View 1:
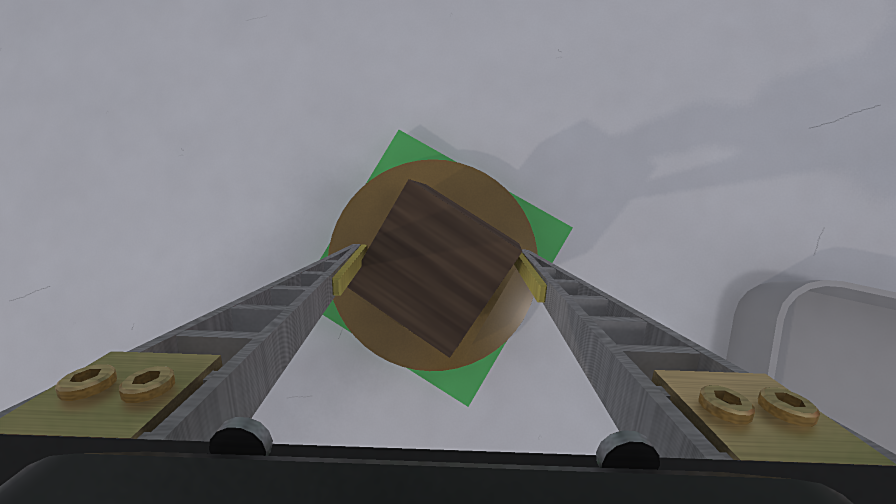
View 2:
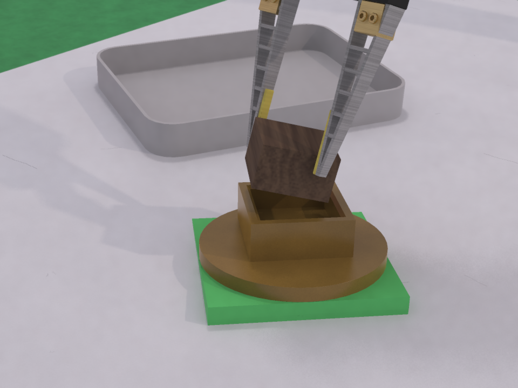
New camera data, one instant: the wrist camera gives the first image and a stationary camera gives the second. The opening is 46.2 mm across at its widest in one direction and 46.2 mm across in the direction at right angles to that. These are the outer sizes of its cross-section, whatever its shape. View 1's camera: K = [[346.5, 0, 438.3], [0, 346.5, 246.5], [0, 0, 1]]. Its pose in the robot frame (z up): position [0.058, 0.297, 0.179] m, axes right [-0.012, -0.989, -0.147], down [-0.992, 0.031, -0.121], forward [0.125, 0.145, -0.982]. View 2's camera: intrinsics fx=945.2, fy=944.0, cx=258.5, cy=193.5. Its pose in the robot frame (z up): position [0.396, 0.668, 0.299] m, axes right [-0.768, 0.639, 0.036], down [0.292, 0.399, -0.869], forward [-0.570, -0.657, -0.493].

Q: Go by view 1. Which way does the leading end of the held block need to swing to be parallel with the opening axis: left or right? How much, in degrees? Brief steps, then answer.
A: Leading end at x=443, y=258
20 mm back along its center line: x=433, y=266
If it were straight, that would be at x=440, y=256
The difference has a component of 7.2 px left
At about 2.78 px/mm, that's 7.2 / 2.78 = 2.6 mm
Its tail end leans asin(2.6 / 20) = 7° that way, so its leading end points right
So: Left, 7°
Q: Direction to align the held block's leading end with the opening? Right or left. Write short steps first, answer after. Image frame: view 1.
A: Leading end at x=443, y=258, opening at x=437, y=271
Gap along the axis ≈ 13.3 mm
Pushed straight in, it lands at x=444, y=260
Its miss has a component of 6.9 px right
Scale that way ≈ 2.2 px/mm
Offset = 6.9 / 2.2 = 3.1 mm
So: Left
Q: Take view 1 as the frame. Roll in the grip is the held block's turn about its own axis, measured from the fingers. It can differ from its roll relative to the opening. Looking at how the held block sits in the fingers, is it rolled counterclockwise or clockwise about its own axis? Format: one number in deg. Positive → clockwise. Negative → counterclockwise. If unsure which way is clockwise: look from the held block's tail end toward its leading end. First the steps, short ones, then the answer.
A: Across its leading end, its midline runs from x=399, y=230 to x=488, y=288
Square in the fingers, that would run from x=392, y=255 to x=497, y=262
So it's rolled about 30° clockwise
So: +30
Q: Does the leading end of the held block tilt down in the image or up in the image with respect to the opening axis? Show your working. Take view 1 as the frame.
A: Leading end at x=443, y=258
20 mm back along its center line: x=433, y=266
If it were straight, that would be at x=440, y=256
The difference has a component of 9.9 px down in the image
At about 2.79 px/mm, that's 9.9 / 2.79 = 3.5 mm
Its tail end leans asin(3.5 / 20) = 10° that way, so its leading end points up in the image
So: Up
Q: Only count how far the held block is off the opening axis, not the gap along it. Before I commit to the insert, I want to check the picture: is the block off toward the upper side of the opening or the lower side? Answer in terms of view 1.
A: It's off toward the upper side in the picture.
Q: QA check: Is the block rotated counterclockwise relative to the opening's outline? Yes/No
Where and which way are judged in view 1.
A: No
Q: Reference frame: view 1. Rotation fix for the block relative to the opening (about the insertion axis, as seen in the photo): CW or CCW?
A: CCW
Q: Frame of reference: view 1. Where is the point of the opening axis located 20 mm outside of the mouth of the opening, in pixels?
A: x=434, y=271
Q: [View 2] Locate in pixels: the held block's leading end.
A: x=285, y=179
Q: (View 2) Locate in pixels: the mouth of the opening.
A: x=294, y=200
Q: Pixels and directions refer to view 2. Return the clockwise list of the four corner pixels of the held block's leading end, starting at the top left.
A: x=244, y=158, x=316, y=171, x=328, y=202, x=251, y=188
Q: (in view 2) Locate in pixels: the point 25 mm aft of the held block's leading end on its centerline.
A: x=296, y=140
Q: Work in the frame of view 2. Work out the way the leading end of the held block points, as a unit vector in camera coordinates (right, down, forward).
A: [-0.24, 0.89, 0.38]
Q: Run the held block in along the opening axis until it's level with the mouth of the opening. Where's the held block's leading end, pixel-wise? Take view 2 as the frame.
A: x=284, y=200
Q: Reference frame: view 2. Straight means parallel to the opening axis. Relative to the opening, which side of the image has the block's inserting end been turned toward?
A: Left
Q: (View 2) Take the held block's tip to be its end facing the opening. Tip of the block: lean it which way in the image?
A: Right
